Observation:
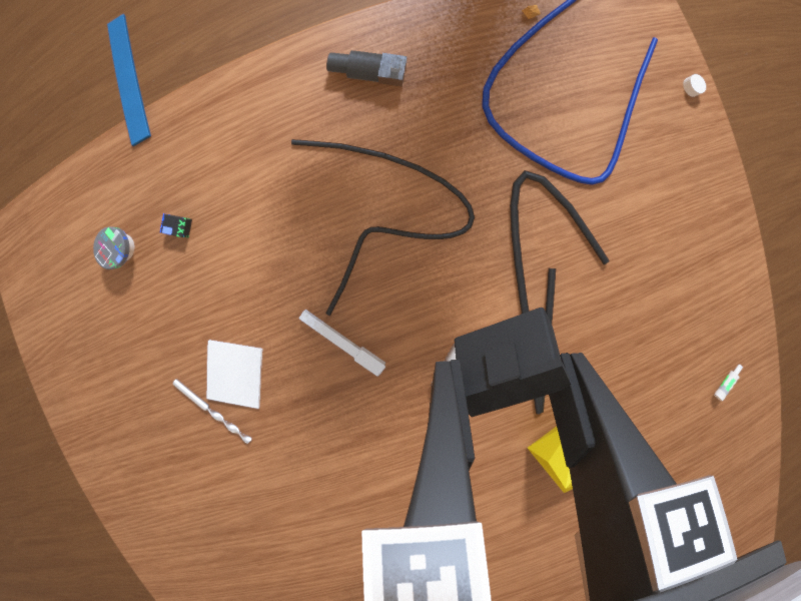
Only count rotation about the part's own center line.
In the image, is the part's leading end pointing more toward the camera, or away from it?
away
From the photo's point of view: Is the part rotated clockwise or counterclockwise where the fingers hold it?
counterclockwise
